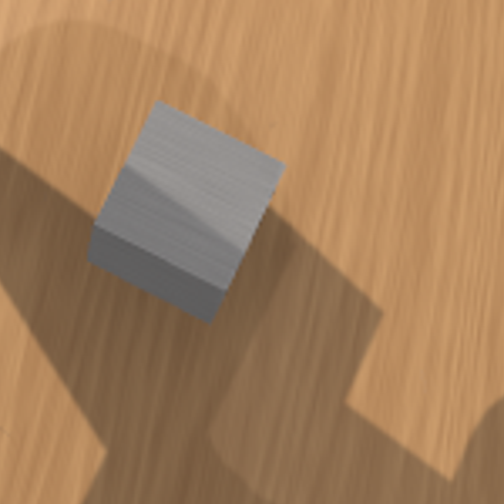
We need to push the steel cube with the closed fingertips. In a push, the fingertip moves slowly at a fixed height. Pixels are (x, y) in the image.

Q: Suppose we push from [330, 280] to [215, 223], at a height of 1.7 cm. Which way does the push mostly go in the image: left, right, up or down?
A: left

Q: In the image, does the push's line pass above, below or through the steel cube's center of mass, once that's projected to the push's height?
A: Through it

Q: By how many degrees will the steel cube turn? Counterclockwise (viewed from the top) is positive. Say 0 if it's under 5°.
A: 0
